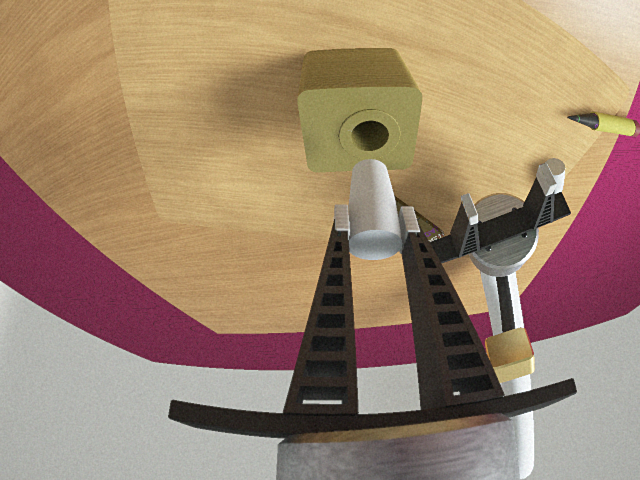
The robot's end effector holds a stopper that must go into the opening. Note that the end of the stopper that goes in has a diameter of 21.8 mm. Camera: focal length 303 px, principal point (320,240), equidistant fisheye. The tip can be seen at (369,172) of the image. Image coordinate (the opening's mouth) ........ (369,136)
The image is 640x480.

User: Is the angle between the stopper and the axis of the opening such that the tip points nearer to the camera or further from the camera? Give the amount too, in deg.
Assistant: Nearer, 0.1°
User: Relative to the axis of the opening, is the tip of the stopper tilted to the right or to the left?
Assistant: Right
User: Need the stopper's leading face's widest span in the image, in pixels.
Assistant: 35 px
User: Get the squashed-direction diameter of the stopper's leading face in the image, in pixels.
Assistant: 25 px
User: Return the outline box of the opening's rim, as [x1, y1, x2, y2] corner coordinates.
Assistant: [350, 120, 388, 151]
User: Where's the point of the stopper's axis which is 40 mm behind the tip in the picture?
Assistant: (374,237)
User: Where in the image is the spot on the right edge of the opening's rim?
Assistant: (388,133)
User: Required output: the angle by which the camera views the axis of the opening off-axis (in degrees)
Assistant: 36.6°
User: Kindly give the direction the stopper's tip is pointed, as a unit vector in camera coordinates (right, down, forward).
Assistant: [0.05, -0.83, 0.56]
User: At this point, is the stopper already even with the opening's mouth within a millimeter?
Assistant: No
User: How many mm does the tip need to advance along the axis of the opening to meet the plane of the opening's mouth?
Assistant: 30.4 mm
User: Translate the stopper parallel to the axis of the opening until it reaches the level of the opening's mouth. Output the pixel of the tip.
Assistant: (364,136)
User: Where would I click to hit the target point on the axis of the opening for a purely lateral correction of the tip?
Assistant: (376,171)
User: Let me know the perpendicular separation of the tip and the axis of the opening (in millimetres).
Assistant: 3.3 mm
